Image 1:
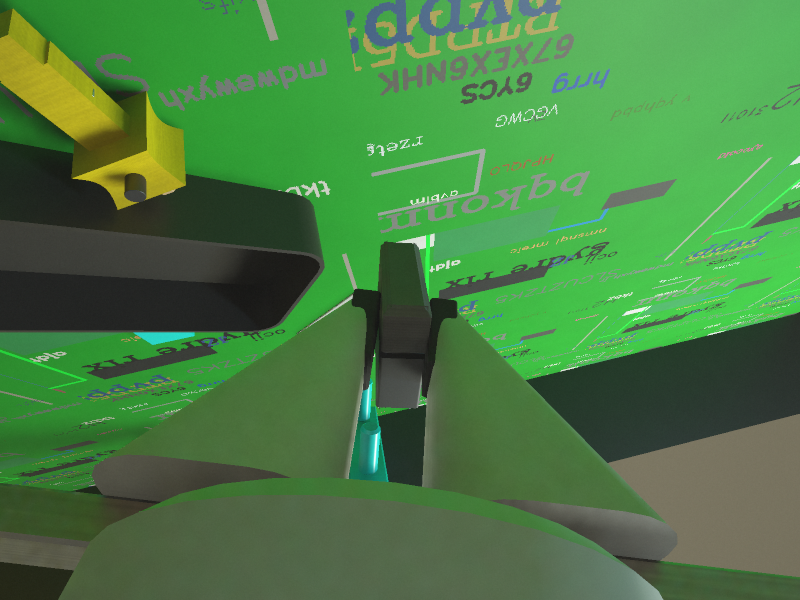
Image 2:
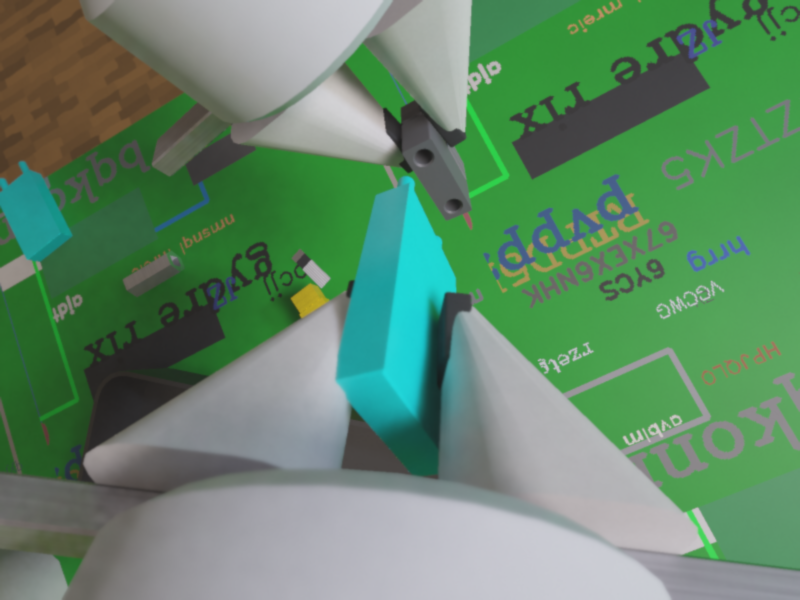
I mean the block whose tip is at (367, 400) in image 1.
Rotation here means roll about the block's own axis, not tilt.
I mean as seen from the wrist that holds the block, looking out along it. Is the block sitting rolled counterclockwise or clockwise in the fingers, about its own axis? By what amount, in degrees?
Counterclockwise, 29.6°

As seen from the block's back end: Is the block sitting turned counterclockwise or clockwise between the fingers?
Counterclockwise

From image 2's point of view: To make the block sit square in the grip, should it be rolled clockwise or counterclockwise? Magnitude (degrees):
Clockwise, 29.6°

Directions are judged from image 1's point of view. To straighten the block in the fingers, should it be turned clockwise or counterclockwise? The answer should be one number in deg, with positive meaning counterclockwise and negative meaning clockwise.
29.6
